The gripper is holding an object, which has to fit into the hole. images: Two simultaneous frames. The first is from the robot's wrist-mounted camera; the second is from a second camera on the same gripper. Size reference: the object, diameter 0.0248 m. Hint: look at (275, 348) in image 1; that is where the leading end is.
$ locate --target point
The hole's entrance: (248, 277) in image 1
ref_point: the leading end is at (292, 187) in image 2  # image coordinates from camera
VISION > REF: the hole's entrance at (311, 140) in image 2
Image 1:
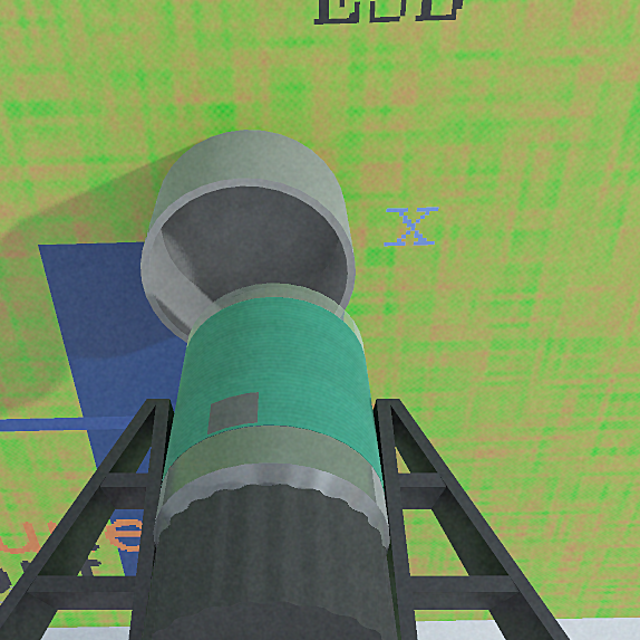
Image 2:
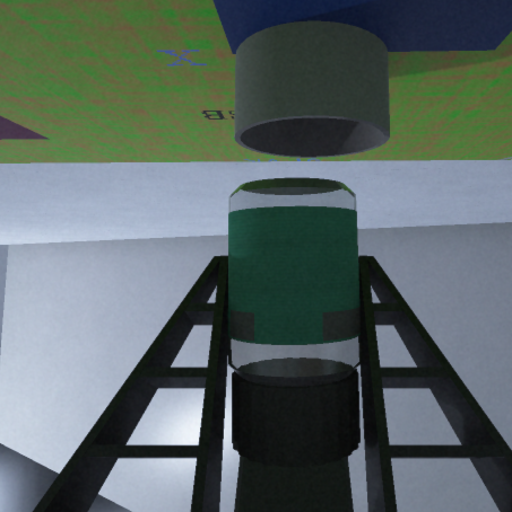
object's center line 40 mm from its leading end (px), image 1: (270, 605)
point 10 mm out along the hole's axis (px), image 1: (246, 316)
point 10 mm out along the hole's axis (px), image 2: (311, 187)
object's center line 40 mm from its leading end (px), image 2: (295, 399)
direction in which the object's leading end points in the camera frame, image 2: [-0.01, -0.99, 0.12]
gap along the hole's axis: 10.9 mm
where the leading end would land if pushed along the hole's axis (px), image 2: (292, 133)
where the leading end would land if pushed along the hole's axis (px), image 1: (275, 304)
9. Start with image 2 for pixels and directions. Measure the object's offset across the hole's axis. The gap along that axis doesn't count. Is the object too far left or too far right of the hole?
left
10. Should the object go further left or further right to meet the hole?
right
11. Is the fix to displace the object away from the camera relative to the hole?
Yes
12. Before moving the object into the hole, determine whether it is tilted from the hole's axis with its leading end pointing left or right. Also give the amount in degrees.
left, 0.8 degrees
